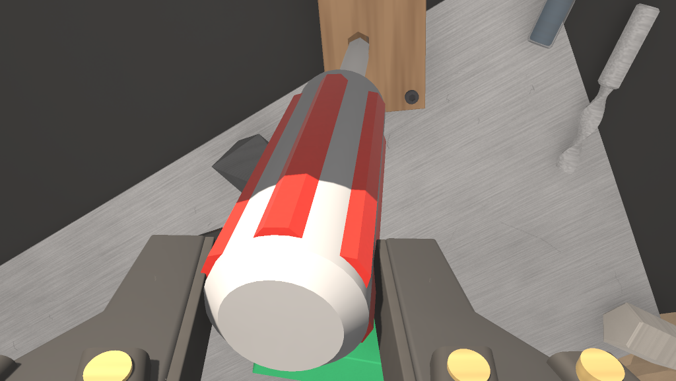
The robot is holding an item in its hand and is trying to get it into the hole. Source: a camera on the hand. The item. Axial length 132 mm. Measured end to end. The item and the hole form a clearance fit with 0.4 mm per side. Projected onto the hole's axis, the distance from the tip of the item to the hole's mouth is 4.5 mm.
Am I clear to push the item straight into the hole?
No. Tilt the item's tail end 9 deg right and 3 deg up in the image, pivoting on its tip. Turn it 8 deg counterclockwise, as seen from its tail end. Shift the item 0.6 mm up in the image. Then guide it straight in.
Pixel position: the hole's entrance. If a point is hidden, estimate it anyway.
(358, 44)
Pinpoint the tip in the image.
(359, 48)
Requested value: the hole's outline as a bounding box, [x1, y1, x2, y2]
[347, 32, 369, 55]
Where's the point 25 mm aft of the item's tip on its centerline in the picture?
(353, 70)
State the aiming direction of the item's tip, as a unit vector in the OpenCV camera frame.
[0.11, -0.52, 0.85]
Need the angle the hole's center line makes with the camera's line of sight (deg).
13
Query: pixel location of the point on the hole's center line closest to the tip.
(359, 46)
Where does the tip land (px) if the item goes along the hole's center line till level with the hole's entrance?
(358, 45)
